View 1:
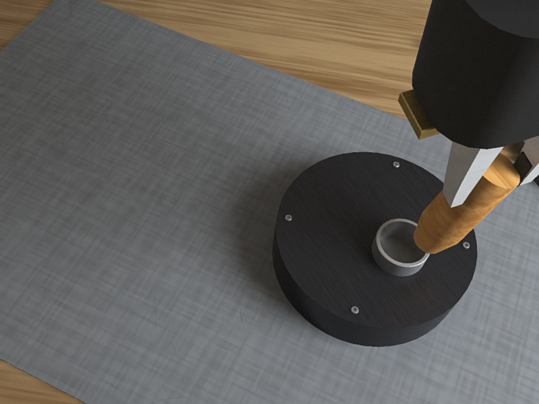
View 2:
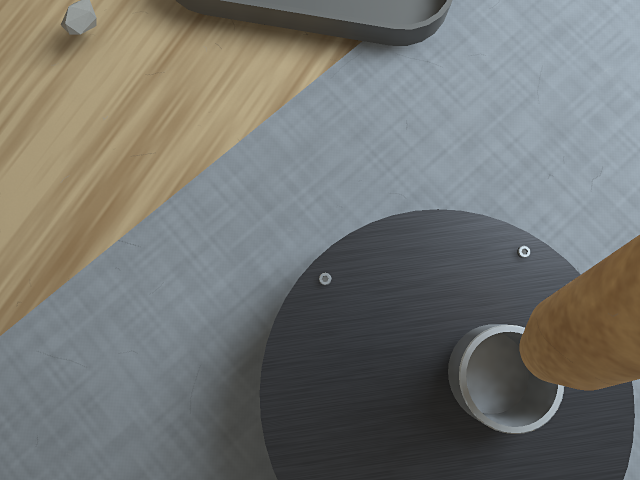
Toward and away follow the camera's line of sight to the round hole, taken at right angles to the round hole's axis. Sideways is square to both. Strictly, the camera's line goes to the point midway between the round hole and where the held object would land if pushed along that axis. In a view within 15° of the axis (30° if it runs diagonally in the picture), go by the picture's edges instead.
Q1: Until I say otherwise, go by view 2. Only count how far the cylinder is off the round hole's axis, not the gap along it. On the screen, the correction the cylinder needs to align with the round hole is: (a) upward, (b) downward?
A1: (b) downward

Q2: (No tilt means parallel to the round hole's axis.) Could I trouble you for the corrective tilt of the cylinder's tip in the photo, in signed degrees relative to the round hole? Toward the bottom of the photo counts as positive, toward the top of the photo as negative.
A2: -15.7°

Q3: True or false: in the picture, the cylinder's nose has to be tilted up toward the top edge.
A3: True

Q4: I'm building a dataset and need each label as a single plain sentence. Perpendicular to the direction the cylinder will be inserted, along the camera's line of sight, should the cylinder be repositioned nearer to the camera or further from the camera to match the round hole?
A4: It should be repositioned nearer to the camera.

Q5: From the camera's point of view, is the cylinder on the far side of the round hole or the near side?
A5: The far side
